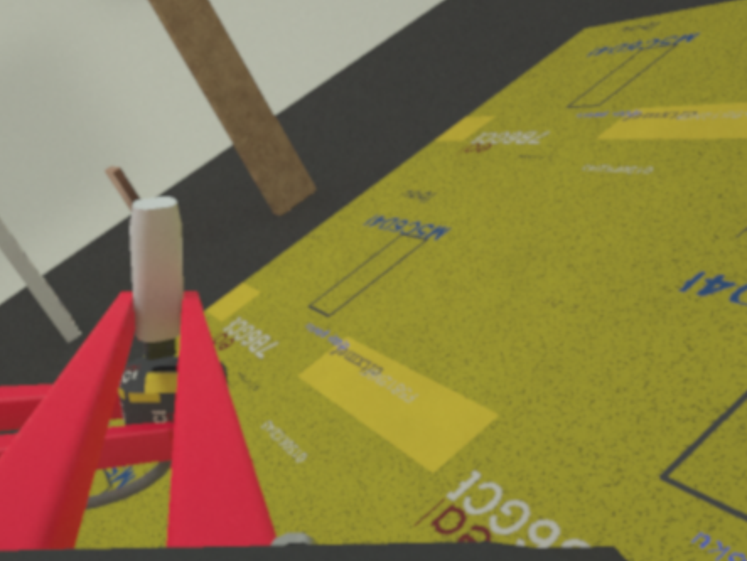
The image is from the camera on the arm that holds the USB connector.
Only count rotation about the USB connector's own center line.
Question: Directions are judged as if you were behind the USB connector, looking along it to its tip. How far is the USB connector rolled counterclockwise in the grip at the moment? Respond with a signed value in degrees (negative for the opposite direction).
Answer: +17
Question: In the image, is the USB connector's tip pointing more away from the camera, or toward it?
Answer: away
